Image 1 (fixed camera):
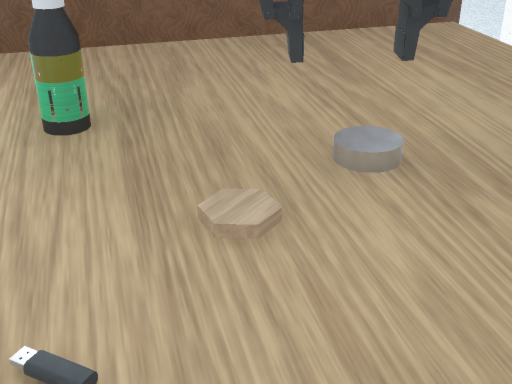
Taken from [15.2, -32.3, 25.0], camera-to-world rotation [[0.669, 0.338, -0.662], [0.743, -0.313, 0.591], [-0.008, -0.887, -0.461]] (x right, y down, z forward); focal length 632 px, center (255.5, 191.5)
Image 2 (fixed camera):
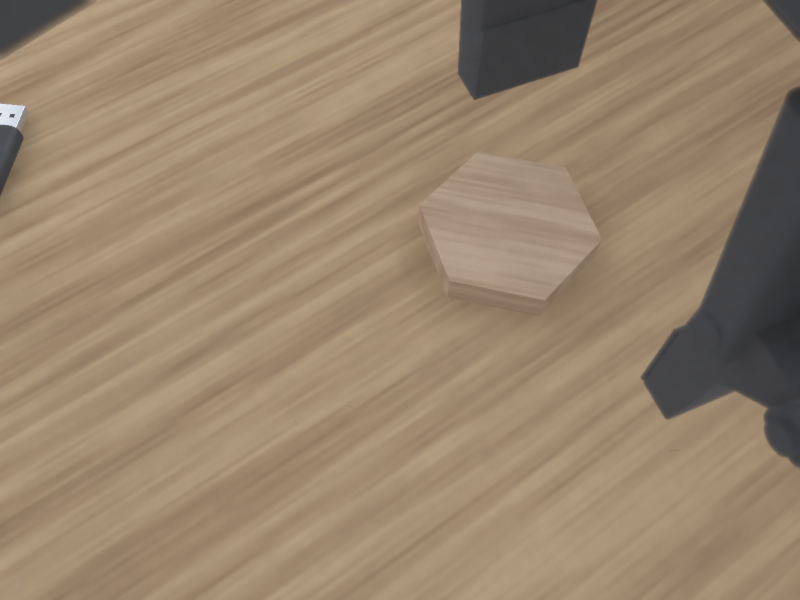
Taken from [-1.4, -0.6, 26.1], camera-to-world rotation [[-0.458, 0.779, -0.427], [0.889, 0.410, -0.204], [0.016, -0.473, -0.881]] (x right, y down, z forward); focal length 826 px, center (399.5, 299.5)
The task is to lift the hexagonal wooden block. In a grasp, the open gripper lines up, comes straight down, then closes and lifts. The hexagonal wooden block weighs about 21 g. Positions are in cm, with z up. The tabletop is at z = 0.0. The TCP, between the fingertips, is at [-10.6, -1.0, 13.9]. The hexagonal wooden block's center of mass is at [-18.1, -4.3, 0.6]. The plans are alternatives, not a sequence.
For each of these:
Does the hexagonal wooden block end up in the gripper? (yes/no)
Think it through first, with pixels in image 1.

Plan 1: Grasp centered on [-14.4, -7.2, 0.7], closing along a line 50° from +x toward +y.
Open fingertips: [198, 243] and [284, 241]
Their height above the table: 0.7 cm
Way in: clear.
Between the pads: nothing. They close 0.5 cm to the side of it.
Answer: no

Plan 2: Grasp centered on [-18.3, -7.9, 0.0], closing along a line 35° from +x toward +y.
Open fingertips: [163, 229] and [241, 238]
Their height above the table: 0.0 cm
Way in: a finger hits the hexagonal wooden block at [242, 224].
Answer: no
